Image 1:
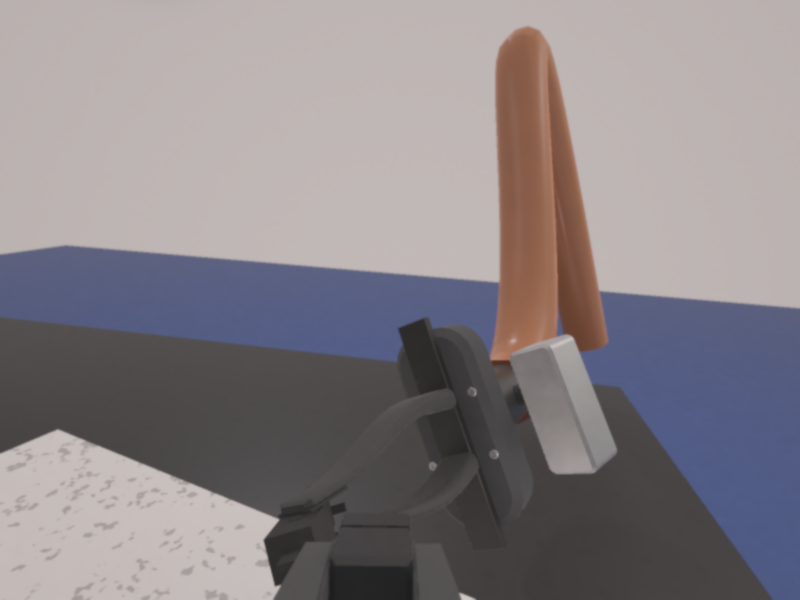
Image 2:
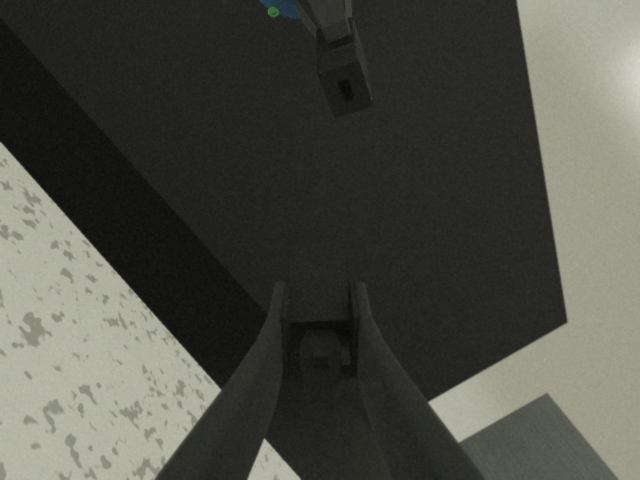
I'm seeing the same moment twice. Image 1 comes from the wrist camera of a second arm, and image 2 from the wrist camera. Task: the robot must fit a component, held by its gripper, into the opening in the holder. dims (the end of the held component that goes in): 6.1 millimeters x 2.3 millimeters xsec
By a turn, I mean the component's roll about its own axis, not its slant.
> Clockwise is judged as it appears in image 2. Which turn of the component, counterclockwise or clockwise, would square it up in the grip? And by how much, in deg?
Clockwise, 2°
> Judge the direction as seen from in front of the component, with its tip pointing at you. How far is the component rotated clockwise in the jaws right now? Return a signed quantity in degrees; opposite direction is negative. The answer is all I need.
2
